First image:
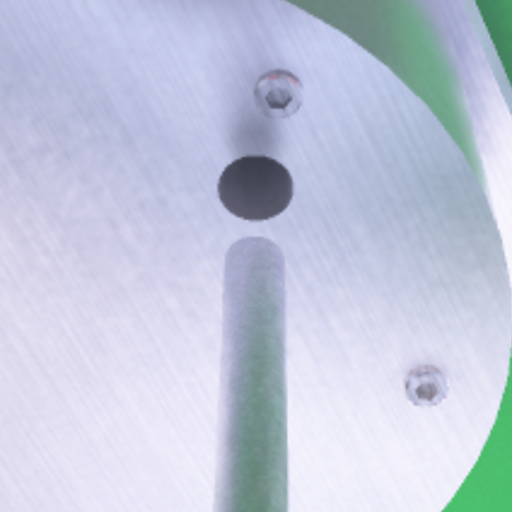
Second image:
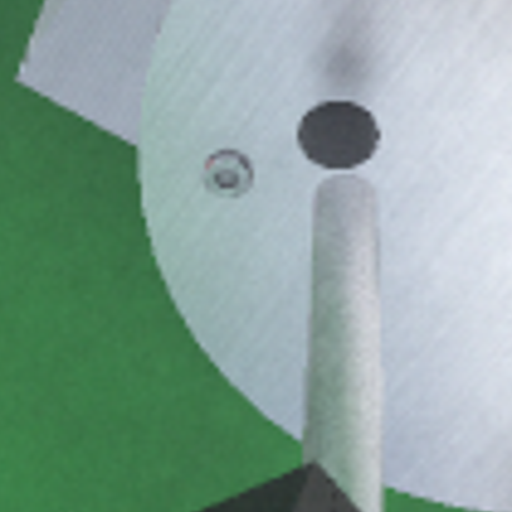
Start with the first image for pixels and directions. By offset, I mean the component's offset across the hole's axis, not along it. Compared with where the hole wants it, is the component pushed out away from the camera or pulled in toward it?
Pushed out
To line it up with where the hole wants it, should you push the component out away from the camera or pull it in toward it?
Pull in
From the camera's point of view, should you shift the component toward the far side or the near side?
The near side
